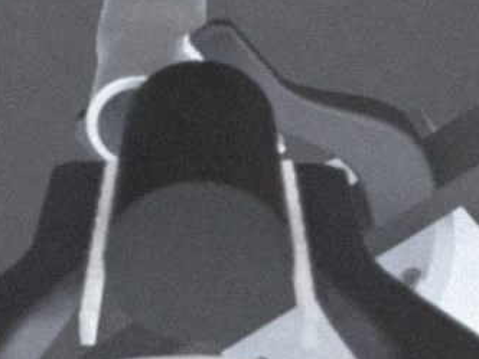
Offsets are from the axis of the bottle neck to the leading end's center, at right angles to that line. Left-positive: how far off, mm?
-9.5 mm
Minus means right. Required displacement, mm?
9.5 mm
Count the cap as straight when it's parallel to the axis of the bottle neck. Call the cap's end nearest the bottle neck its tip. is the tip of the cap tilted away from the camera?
yes
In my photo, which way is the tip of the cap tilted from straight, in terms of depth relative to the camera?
Away from the camera
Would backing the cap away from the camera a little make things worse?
No
